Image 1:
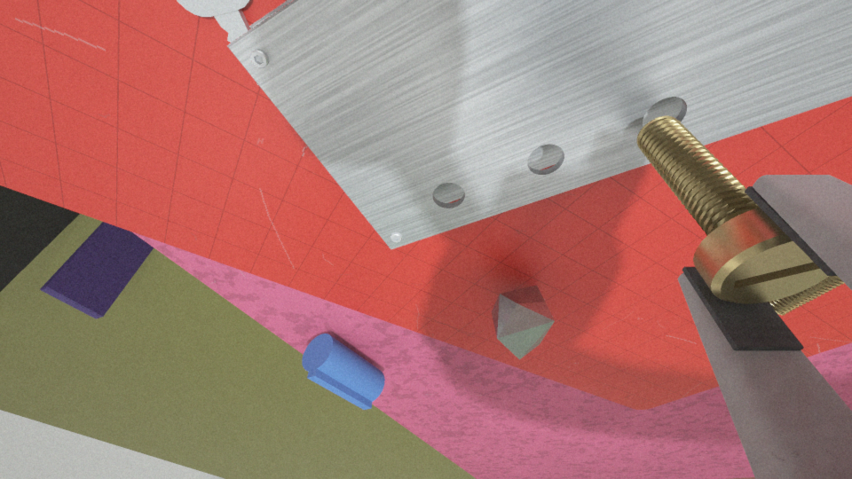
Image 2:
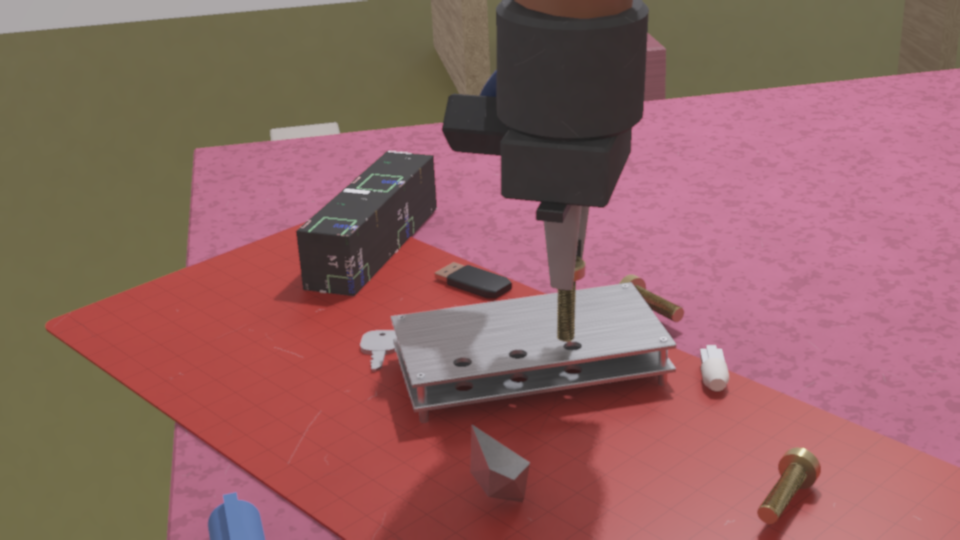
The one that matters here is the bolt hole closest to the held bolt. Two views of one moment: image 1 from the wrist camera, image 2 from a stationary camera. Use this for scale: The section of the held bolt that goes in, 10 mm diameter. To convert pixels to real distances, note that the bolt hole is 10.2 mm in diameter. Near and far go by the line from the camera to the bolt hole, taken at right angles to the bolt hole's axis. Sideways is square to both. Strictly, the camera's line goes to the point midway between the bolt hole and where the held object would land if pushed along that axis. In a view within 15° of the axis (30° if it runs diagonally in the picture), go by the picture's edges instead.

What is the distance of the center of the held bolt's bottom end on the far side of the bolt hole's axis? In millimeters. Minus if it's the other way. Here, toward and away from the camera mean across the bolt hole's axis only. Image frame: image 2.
-1.0

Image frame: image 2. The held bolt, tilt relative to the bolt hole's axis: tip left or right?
left

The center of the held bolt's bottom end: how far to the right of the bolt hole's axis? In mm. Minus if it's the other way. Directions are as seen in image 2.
-3.7

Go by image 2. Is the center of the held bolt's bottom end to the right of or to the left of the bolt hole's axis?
left

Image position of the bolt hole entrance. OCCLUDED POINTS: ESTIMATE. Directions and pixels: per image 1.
[664, 116]

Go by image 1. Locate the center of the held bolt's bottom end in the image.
[657, 133]

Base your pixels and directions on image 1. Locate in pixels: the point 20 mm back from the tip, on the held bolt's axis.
[699, 181]

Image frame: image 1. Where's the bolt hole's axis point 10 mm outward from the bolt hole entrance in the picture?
[682, 136]

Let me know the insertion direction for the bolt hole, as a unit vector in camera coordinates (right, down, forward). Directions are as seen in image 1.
[0.04, -0.72, 0.69]

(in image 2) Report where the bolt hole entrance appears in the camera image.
[572, 346]

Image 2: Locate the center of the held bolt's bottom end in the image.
[565, 337]

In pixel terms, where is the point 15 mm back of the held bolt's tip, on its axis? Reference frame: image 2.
[566, 313]

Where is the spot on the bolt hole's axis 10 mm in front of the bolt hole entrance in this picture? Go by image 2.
[572, 329]

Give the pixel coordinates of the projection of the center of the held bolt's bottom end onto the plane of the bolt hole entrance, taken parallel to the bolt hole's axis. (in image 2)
[565, 347]

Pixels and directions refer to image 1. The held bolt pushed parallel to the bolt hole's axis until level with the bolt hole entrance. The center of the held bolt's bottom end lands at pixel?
[648, 122]

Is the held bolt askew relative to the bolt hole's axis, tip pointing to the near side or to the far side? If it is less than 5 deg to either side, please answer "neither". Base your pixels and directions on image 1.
neither

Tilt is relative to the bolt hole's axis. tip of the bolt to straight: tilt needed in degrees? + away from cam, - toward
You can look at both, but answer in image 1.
+2°
